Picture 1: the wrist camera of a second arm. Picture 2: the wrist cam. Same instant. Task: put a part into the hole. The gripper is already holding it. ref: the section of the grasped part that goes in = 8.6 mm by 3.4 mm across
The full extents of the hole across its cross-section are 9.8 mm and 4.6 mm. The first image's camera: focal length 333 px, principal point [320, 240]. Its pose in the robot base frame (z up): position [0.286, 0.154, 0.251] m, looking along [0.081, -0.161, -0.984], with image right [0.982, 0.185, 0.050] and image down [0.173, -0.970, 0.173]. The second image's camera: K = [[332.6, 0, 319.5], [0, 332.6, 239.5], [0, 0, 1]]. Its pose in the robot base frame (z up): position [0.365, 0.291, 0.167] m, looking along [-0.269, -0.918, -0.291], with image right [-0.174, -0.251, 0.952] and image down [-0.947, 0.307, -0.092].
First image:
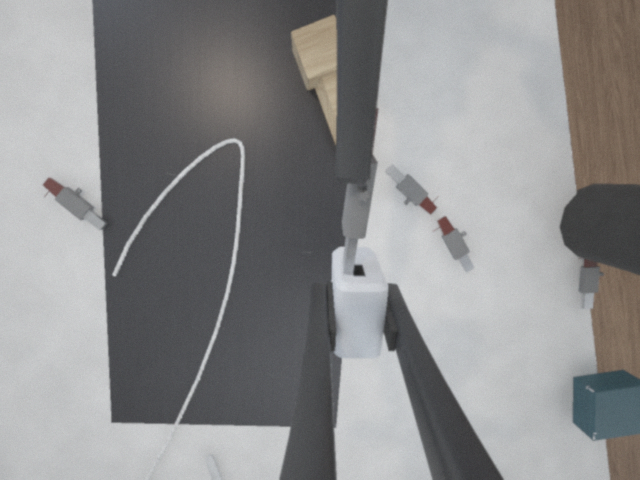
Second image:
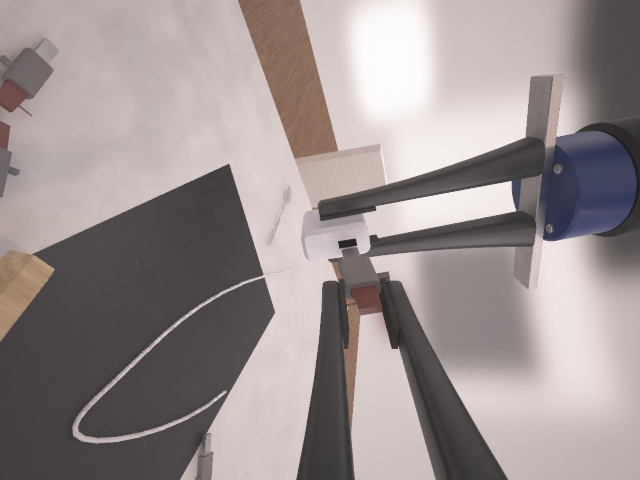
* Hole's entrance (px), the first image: [358, 270]
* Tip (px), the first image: [347, 268]
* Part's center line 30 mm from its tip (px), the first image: [358, 193]
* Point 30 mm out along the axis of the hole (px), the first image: [363, 193]
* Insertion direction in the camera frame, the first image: [-0.01, 0.92, 0.38]
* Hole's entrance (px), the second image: [347, 243]
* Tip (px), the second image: [349, 251]
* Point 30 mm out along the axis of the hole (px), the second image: [352, 273]
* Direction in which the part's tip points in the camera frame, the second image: [-0.05, -0.36, 0.93]
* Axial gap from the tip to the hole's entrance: 0.1 cm
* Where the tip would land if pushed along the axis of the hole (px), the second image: [349, 250]
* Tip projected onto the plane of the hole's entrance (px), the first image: [347, 270]
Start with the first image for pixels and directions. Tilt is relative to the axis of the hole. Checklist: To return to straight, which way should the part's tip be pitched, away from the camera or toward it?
The tip should be pitched 3.7° toward the camera.
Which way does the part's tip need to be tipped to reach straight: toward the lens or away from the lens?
Toward the lens, by 3.7°.
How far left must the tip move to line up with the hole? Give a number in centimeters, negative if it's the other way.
-0.4
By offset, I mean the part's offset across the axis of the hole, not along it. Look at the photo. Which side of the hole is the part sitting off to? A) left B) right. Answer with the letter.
A
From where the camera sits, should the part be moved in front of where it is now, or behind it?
behind
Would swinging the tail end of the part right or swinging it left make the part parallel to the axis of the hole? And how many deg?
Left, 5.1°
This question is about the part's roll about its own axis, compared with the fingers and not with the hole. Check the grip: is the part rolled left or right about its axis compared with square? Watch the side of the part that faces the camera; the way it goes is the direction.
Right
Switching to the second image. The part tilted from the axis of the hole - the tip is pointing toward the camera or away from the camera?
Away
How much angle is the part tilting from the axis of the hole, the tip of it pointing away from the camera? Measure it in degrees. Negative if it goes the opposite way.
4.7
